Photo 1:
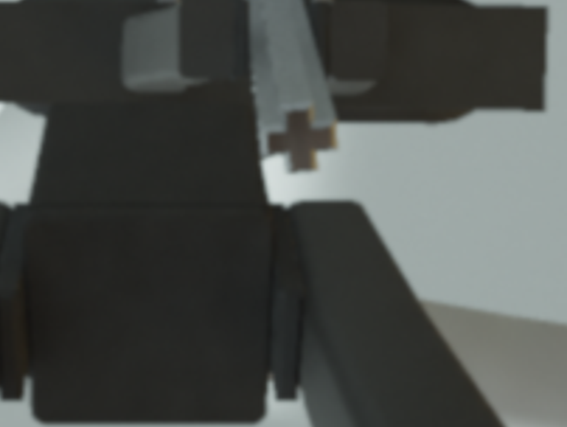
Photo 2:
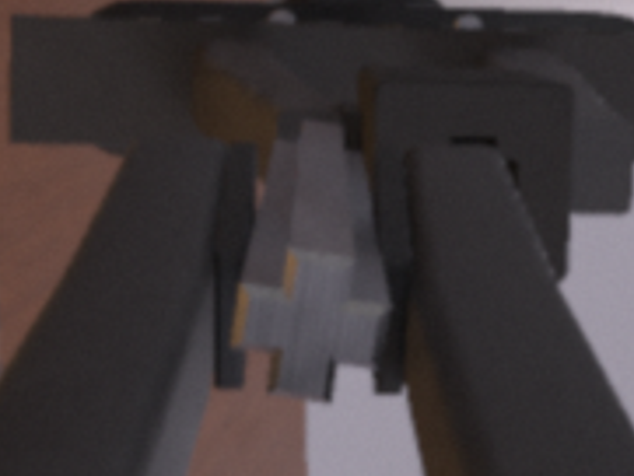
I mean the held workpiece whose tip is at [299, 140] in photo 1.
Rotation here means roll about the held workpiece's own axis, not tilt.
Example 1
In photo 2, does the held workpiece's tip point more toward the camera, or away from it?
away
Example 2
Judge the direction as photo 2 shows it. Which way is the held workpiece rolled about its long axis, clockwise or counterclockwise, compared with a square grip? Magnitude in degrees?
clockwise, 7 degrees
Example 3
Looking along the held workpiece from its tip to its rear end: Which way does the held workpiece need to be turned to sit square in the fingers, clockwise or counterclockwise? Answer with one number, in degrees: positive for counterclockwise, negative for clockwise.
-7
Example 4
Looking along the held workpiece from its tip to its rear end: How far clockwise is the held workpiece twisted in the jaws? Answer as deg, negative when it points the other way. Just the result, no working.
-7
